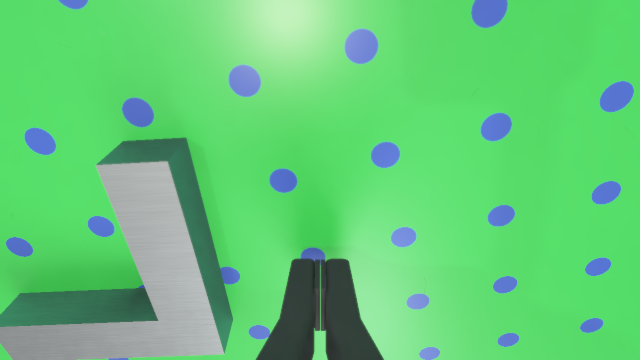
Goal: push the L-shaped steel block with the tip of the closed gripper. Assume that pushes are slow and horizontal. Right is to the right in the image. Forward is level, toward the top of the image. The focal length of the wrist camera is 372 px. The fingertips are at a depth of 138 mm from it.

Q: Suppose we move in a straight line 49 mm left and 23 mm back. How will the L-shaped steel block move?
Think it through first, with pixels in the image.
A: The push goes from (320, 279) to (197, 320).
In the image, it goes mostly left.
The center of mass is at (140, 288).
The push's line passes below the center of mass.
Pushing left, below the center of mass, turns it clockwise.
Answer: It slides, and turns clockwise by about 15° (seen from above).
